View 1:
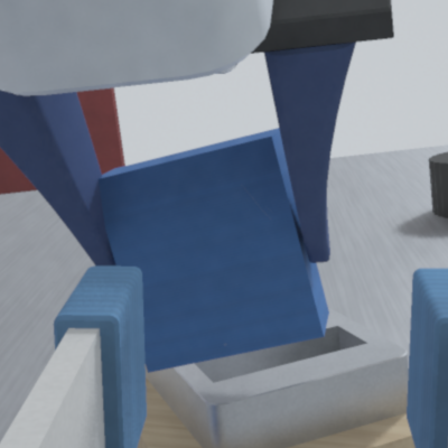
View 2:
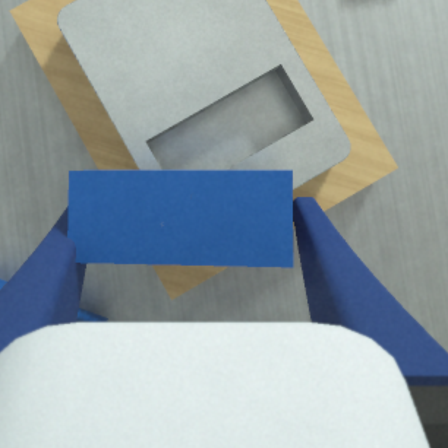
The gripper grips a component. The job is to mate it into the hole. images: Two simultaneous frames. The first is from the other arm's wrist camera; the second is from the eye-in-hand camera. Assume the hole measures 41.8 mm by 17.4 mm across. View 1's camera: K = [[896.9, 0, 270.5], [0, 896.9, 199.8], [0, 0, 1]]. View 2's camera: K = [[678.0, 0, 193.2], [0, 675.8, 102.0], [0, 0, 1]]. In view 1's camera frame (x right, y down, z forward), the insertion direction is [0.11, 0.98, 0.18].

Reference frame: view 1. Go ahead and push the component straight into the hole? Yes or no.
No. Tilt the component's back end 8 degrees right, pivoting on its leading end. Turn it 30 degrees counterclockwise, as seen from its back end. Move the component 9 mm right and 17 mm away from the camera. Then push it straight in.
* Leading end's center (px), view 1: x=240, y=342
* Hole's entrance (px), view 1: x=279, y=352
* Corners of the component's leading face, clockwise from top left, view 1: x=166, y=346, x=329, y=312, x=324, y=336, x=147, y=372
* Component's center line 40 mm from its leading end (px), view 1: x=195, y=177
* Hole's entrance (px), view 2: x=229, y=130
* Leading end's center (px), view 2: x=208, y=204
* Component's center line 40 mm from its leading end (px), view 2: x=182, y=215
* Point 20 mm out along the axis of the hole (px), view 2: x=234, y=126
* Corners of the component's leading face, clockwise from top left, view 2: x=127, y=169, x=292, y=169, x=293, y=240, x=127, y=237
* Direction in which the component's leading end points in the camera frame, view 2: [0.15, 0.09, 0.98]
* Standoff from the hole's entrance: 10 mm
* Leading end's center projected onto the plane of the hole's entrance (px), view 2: x=208, y=201
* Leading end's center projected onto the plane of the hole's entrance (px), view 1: x=245, y=382
